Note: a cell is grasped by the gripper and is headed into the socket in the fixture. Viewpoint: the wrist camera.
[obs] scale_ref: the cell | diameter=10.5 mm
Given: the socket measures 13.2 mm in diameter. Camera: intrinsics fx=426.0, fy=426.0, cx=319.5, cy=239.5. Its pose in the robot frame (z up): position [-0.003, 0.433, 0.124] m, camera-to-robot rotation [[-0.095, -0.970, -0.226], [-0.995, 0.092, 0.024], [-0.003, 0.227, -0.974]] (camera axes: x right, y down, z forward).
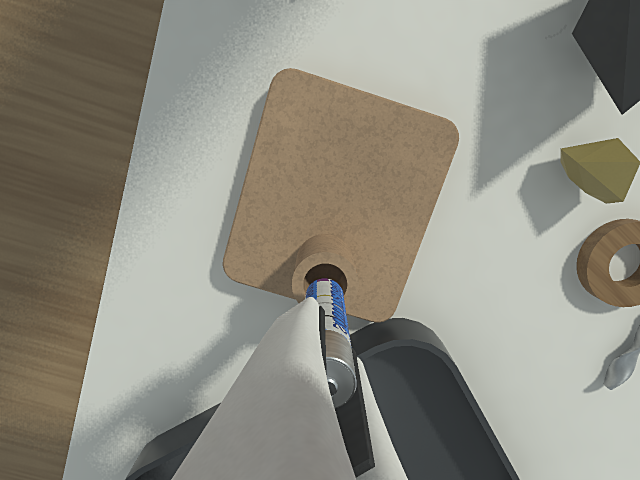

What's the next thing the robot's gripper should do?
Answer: It's lined up and straight, so slide it straight in.

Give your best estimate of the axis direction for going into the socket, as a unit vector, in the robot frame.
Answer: [0.00, 0.00, -1.00]

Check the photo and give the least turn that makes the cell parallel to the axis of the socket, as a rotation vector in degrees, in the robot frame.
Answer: [0, 0, 0]

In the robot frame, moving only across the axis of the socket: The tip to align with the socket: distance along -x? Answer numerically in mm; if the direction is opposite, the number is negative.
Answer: 0.1
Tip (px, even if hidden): (324, 296)
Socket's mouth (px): (325, 284)
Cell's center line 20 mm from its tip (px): (325, 326)
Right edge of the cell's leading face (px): (342, 295)
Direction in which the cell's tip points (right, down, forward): [0.00, -0.23, 0.97]
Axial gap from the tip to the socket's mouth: 9.7 mm
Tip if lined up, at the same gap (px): (325, 296)
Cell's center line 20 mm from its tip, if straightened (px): (325, 326)
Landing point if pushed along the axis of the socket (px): (324, 284)
